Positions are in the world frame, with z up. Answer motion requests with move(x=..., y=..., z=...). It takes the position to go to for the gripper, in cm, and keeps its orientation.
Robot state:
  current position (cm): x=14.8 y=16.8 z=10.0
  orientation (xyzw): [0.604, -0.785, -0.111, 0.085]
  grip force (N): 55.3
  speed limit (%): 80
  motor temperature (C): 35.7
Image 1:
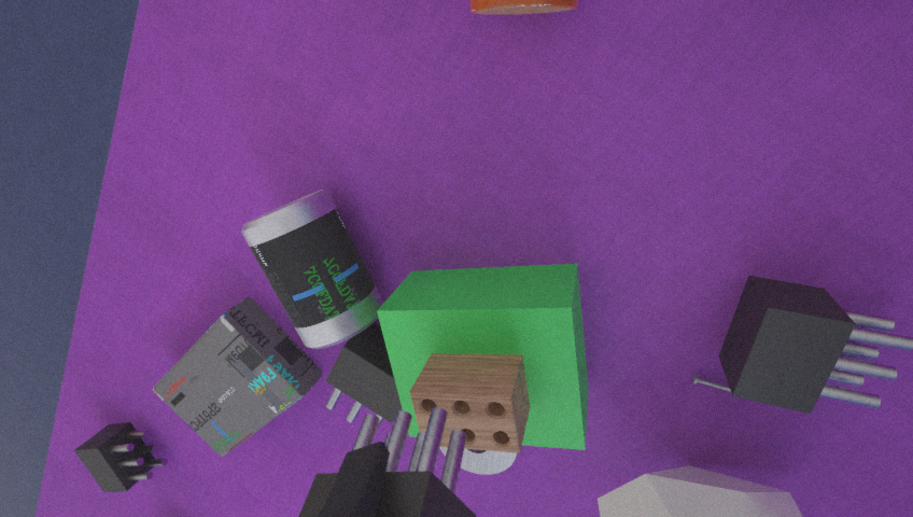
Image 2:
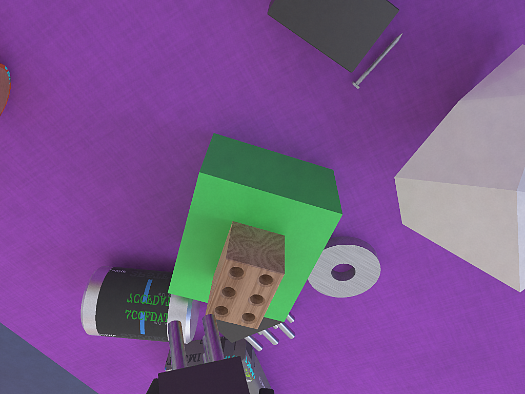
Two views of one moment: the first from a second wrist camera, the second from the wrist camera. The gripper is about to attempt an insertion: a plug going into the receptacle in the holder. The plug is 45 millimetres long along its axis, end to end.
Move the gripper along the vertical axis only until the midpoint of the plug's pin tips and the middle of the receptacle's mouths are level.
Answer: move(x=14.8, y=16.8, z=8.0)

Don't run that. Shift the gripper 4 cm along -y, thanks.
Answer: move(x=14.8, y=12.8, z=10.0)
